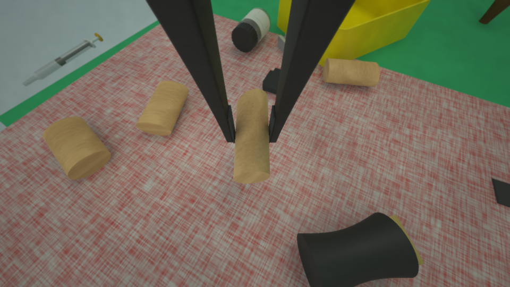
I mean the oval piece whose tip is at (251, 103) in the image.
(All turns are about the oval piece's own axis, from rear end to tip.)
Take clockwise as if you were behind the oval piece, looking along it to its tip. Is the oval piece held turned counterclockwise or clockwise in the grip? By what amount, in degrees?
18° clockwise
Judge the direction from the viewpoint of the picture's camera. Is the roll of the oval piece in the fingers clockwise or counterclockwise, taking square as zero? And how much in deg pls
18° clockwise
